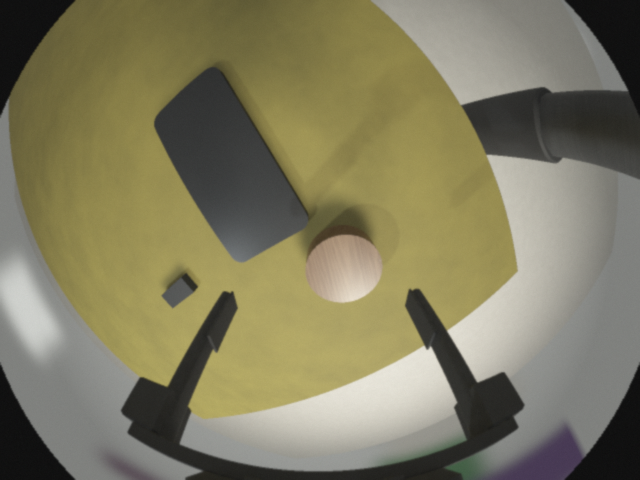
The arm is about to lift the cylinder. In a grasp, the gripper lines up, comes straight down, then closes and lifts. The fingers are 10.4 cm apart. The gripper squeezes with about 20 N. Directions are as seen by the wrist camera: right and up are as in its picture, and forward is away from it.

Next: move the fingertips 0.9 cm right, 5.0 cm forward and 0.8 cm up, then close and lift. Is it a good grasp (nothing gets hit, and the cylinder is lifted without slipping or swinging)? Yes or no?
Yes

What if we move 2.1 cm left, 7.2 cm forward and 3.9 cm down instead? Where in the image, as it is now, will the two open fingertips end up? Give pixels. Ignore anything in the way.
(246, 316) and (353, 317)

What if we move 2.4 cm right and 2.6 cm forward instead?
(281, 291) and (421, 286)

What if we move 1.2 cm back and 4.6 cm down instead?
(237, 373) and (405, 371)

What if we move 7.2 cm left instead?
(152, 289) and (287, 300)

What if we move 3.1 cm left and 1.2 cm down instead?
(196, 313) and (356, 319)

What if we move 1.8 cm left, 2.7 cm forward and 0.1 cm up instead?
(227, 287) and (369, 287)

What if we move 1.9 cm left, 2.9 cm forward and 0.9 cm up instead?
(226, 276) and (366, 276)

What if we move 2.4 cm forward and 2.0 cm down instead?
(250, 316) and (391, 314)
